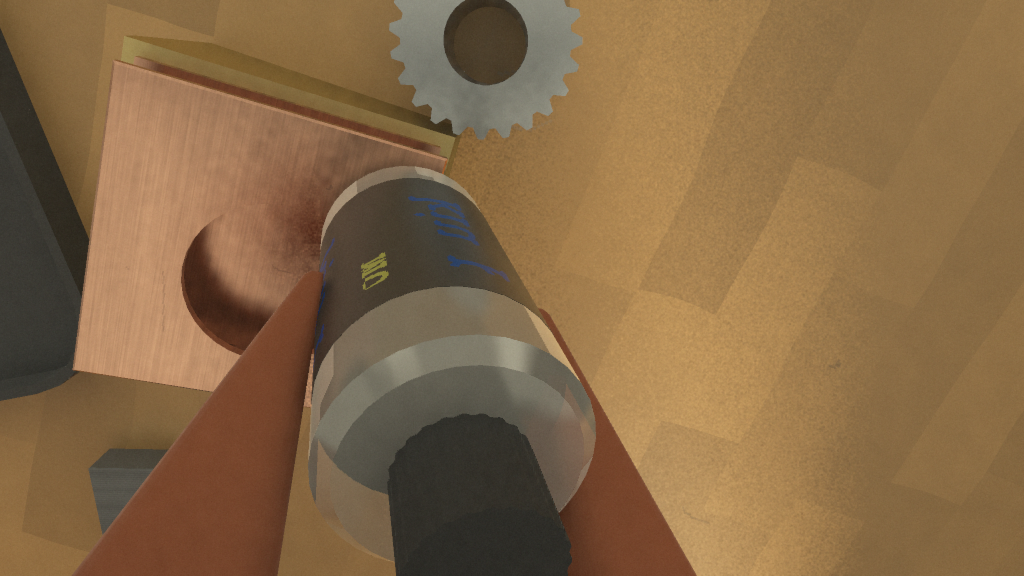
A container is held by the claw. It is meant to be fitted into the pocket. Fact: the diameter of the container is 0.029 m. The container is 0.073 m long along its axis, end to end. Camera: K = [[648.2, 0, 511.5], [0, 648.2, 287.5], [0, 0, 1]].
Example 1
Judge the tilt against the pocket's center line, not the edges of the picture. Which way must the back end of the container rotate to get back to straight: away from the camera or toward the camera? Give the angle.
Toward the camera, 3.5°

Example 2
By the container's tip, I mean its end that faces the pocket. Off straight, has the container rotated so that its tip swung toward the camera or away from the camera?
Toward the camera

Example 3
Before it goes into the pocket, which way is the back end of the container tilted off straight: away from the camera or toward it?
The back end is tilted 3.5° away from the camera.

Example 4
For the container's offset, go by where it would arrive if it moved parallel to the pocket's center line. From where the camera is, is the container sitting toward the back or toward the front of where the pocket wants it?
front

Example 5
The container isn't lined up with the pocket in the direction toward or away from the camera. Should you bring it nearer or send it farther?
Farther

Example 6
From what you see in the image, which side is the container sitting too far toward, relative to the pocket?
The right

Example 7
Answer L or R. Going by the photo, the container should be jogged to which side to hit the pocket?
L

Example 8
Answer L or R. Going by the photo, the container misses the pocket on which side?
R

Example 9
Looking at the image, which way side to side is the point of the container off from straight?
Left

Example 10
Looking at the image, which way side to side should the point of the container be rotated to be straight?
Right

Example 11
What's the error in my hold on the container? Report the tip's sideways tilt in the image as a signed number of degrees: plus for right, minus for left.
-1.8°
